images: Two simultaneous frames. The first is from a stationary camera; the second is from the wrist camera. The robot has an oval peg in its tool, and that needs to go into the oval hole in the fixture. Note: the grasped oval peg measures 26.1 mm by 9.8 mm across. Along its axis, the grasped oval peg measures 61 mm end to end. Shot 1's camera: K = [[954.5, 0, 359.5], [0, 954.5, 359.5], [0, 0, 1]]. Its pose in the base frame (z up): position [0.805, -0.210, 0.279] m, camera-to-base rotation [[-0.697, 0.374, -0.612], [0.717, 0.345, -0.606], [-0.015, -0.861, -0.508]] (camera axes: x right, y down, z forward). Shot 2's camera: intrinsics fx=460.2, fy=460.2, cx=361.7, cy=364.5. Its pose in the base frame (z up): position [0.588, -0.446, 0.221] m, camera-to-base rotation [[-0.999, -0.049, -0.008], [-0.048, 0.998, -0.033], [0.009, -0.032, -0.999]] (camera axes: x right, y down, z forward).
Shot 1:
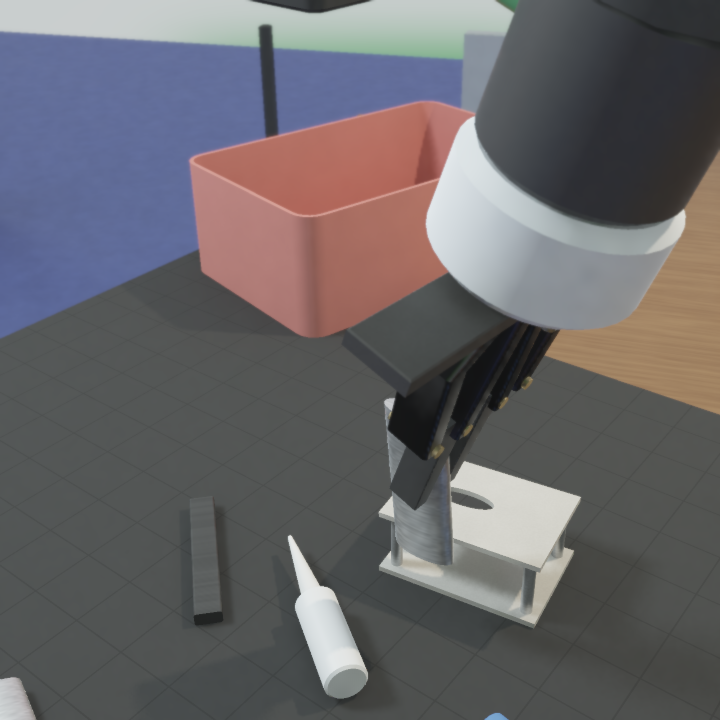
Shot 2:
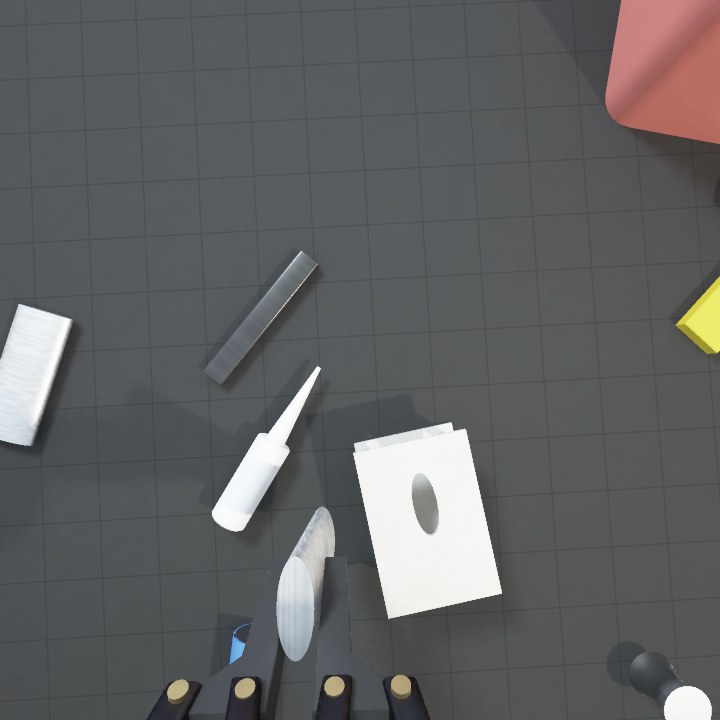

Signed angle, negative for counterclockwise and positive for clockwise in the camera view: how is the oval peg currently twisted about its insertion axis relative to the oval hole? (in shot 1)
11.3°
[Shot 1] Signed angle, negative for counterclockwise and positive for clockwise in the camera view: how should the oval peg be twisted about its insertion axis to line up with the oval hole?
-11.3°
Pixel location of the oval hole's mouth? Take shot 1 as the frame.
(463, 497)
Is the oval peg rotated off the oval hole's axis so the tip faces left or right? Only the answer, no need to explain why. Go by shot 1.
right
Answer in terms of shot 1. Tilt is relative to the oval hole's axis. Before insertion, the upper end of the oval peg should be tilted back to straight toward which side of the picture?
Right
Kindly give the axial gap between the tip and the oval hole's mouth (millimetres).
7.4 mm
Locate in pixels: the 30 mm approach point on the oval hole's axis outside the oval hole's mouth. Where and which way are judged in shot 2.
(438, 527)
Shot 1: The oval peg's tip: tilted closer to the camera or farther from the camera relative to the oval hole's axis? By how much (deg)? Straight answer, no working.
closer, 0.2°
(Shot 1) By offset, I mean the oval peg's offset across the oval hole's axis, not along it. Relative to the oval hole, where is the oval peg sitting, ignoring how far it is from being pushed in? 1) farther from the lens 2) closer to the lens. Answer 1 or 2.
2
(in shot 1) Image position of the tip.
(424, 549)
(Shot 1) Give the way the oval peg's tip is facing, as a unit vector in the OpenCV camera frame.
[0.08, 0.86, 0.50]
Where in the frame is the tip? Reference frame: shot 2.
(322, 540)
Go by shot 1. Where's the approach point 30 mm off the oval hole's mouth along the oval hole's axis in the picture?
(467, 437)
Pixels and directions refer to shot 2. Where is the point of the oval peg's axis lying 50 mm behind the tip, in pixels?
(302, 591)
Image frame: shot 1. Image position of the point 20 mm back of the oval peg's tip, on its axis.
(421, 507)
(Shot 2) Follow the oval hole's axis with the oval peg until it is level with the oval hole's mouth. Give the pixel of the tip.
(323, 534)
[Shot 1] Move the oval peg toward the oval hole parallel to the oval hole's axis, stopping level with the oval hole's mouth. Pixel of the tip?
(424, 564)
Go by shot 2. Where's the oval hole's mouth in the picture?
(425, 504)
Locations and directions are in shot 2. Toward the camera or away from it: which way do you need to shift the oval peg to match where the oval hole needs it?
Toward
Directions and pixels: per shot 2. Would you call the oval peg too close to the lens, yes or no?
No
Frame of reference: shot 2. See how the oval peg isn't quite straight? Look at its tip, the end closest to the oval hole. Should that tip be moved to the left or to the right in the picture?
Left
